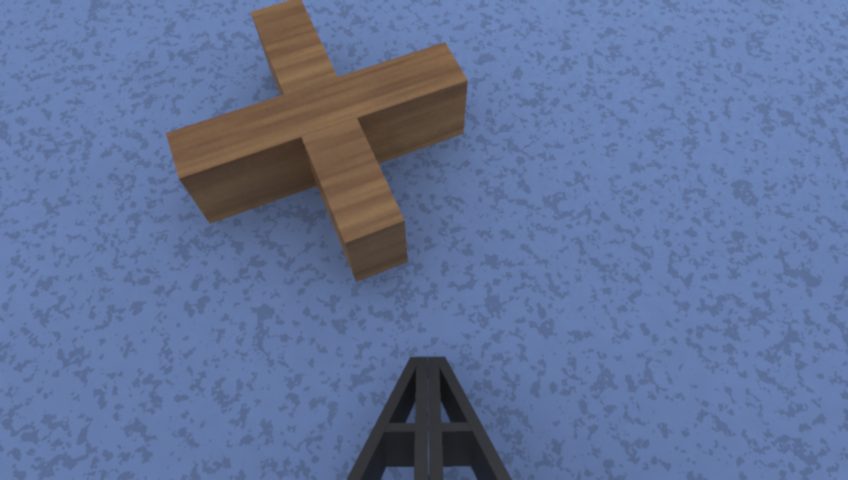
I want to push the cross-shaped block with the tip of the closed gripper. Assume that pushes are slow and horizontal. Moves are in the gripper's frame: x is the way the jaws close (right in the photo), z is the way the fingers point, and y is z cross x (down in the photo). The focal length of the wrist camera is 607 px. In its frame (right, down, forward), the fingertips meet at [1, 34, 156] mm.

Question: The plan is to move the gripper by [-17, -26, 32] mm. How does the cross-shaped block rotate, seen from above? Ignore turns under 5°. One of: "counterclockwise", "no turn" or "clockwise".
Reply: no turn
